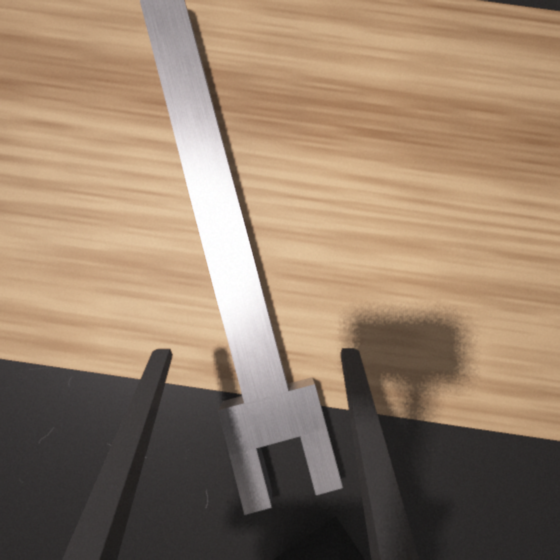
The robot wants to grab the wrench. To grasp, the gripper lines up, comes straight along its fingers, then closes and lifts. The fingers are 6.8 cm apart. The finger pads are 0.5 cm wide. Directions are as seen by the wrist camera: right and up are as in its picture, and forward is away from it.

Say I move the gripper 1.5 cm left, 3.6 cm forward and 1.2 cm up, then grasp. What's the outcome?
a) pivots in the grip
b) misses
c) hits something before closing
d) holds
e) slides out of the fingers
a
